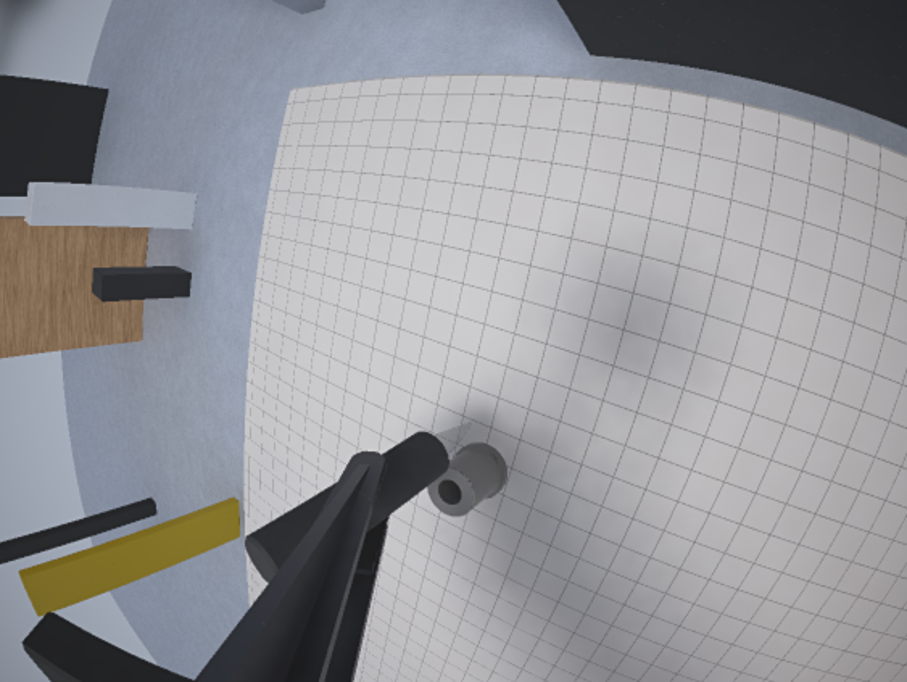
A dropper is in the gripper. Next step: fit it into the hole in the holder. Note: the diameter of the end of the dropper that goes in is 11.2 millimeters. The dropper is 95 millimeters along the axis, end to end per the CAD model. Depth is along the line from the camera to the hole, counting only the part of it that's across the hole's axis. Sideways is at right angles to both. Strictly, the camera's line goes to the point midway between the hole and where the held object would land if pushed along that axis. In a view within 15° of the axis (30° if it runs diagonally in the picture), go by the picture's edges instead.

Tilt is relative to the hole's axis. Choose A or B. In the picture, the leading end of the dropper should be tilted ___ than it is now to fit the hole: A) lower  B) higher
A
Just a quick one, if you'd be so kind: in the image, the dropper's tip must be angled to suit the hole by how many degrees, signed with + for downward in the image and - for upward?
+5°
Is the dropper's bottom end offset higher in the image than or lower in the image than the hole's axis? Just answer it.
higher
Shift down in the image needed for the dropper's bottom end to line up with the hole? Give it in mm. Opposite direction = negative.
19.0
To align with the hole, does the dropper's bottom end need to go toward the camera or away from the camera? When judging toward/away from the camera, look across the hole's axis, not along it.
away
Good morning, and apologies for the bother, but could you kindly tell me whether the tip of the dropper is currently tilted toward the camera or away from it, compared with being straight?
Toward
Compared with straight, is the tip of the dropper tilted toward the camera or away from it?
The tip is tilted 11° toward the camera.
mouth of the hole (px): (449, 492)
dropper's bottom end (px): (469, 424)
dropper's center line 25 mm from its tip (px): (429, 453)
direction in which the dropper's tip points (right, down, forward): [0.60, -0.28, 0.75]
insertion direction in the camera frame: [0.53, -0.10, 0.84]
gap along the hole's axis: 2.8 mm
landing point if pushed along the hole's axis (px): (473, 422)
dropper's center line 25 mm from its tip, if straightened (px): (434, 442)
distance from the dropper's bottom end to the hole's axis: 34.5 mm
